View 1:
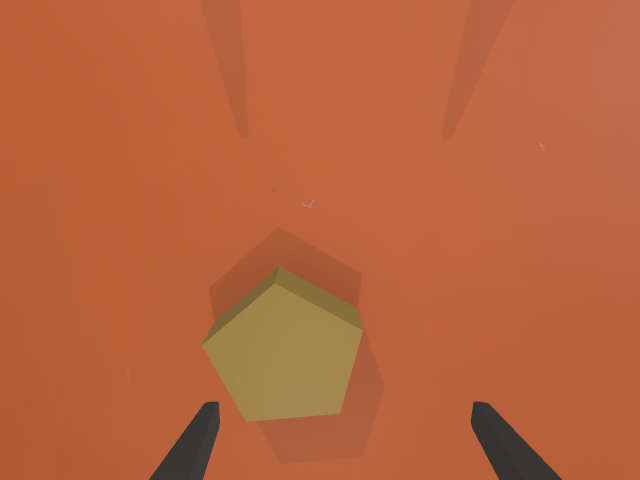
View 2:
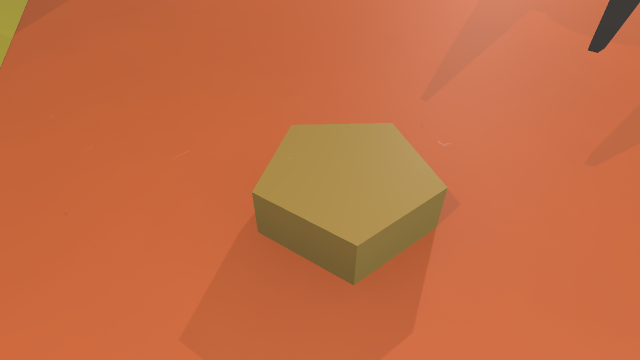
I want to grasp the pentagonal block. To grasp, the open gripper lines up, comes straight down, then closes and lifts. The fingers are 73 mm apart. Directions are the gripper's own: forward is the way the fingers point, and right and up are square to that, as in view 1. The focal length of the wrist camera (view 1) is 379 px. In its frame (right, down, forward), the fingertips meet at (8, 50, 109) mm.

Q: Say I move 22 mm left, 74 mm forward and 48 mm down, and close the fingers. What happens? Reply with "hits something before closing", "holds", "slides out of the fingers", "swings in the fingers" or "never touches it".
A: holds

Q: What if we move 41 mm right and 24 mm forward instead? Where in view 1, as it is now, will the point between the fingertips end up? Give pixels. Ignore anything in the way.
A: (455, 363)

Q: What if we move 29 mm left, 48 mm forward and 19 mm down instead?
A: (267, 369)

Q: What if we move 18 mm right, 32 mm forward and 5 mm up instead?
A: (387, 338)

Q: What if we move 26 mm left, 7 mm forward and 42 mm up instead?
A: (255, 263)
